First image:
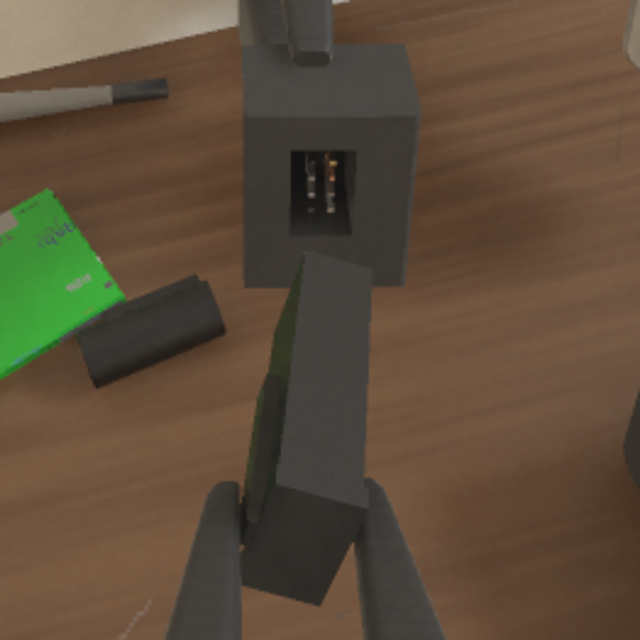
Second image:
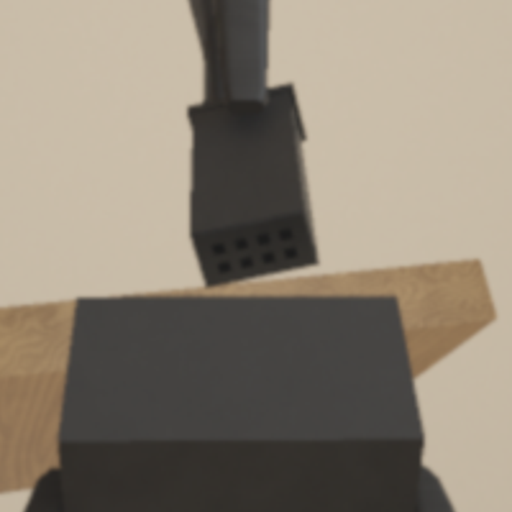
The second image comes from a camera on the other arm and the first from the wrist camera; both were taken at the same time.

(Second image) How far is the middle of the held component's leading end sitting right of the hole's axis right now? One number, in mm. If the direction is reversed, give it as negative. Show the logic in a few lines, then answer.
Tip at [254, 251], hole at [255, 380]
Gap along the axis ≈ 19.1 mm
Pushed straight in, it lands at [262, 389]
Its miss has a component of 6.2 px right
Scale that way ≈ 10.54 px/mm
Offset = 6.2 / 10.54 = 0.6 mm
=> 0.6

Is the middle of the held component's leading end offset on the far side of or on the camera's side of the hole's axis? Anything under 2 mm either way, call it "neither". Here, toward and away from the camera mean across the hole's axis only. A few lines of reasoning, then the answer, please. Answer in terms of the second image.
The second image: tip at [254, 251], hole at [255, 380]
The first image: tip at [322, 300], hole at [322, 194]
Let g be the gap along the axis, d the offset away from the second image's camera, and s the offset to the right in the second image
s ≈ 0.6 mm
In the second image it looks 13.5 mm out along the axis: 0.75 g - 0.66 d = 13.5
In the first image it looks -1.3 mm across the axis (right is positive): -0.99 d + 0.17 s = -1.3
Solving: g = 19.2 mm, d = 1.4 mm
=> neither

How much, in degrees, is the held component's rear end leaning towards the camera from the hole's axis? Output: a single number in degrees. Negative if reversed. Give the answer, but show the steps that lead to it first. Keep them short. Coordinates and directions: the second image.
Tip at [254, 251]
20 mm back along its center line: [249, 158]
If it were straight, that would be at [249, 140]
The difference has a component of 17.1 px away from the camera
At about 6.36 px/mm, that's 17.1 / 6.36 = 2.7 mm
Its rear end leans asin(2.7 / 20) = 8° that way, so its tip points towards the camera
=> -8

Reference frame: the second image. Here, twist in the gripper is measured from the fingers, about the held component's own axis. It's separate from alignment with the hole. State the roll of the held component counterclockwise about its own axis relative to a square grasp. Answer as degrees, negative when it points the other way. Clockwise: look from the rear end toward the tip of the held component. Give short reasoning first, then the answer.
Across its tip, its midline runs from [197, 263] to [312, 238]
Square in the fingers, that would run from [195, 250] to [314, 252]
So it's rolled about 16° clockwise
=> -16

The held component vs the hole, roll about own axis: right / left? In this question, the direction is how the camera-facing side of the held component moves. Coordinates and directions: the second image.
left

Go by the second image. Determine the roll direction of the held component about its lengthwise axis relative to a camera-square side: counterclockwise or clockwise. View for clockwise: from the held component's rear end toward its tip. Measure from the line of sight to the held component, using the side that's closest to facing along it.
clockwise
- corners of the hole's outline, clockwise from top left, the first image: [291, 150], [357, 150], [352, 235], [289, 236]
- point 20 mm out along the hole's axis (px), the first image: [334, 310]
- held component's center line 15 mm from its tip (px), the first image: [311, 408]
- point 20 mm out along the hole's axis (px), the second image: [248, 236]
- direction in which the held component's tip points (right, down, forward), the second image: [0.01, 0.40, -0.92]
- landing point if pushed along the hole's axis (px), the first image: [311, 190]
